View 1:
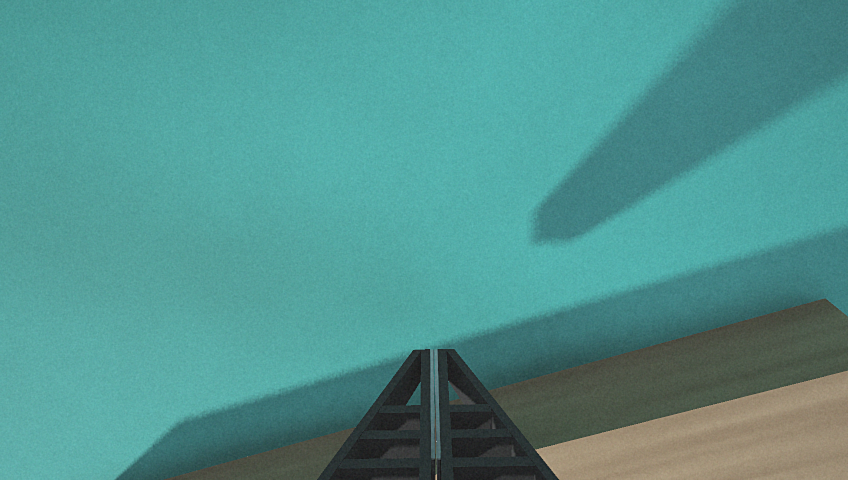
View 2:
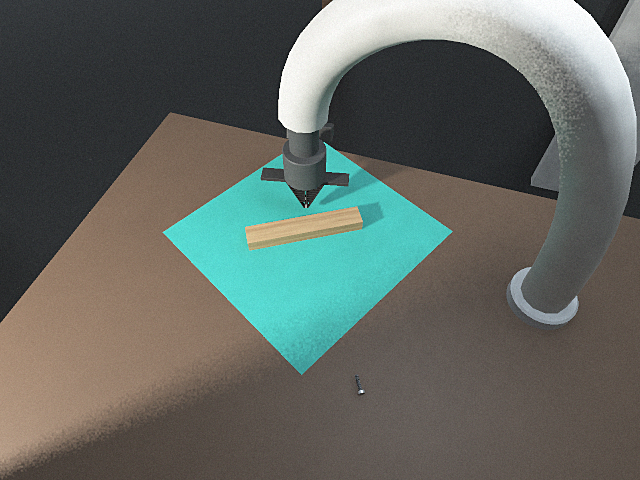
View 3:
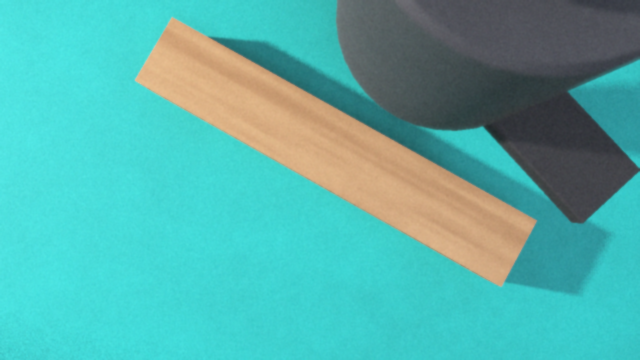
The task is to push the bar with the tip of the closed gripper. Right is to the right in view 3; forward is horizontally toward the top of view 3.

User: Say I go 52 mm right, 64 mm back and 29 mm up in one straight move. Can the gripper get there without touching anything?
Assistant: Yes
